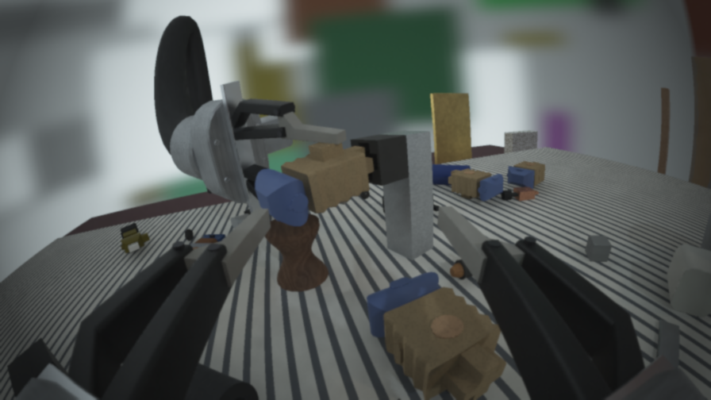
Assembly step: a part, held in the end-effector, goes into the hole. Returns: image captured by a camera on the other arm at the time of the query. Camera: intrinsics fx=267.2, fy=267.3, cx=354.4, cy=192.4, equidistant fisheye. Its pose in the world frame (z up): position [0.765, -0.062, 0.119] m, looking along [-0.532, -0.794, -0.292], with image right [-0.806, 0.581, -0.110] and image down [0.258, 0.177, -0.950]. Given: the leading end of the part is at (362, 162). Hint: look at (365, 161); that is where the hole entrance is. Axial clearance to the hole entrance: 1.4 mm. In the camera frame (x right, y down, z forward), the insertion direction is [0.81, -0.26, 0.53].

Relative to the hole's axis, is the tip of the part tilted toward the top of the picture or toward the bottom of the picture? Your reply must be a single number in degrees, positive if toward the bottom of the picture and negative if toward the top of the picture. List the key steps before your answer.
Tip at (362, 162)
50 mm back along its center line: (299, 187)
If it were straight, that would be at (296, 178)
The difference has a component of 8.9 px toward the bottom of the picture
At about 1.67 px/mm, that's 8.9 / 1.67 = 5.3 mm
Its tail end leans asin(5.3 / 50) = 6° that way, so its tip points toward the top of the picture
Answer: -6
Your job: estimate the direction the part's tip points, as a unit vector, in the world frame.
[-0.99, -0.05, 0.10]
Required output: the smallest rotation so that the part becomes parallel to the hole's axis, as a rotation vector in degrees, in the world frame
[0, -6, -3]
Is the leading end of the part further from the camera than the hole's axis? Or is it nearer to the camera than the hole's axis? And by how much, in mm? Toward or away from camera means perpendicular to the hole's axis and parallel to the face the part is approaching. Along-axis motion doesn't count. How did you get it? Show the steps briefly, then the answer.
Tip at (362, 162), hole at (365, 161)
Gap along the axis ≈ 1.4 mm
Pushed straight in, it lands at (364, 161)
Its miss has a component of 1.2 px further from the camera
Scale that way ≈ 0.85 px/mm
Offset = 1.2 / 0.85 = 1.4 mm
Answer: 1.4 mm further
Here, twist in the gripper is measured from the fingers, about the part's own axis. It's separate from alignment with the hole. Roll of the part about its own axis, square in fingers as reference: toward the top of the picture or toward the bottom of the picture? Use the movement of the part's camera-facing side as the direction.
up
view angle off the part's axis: 53°
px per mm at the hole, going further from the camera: 0.9
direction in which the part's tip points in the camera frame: [0.76, -0.36, 0.54]
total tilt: 6°
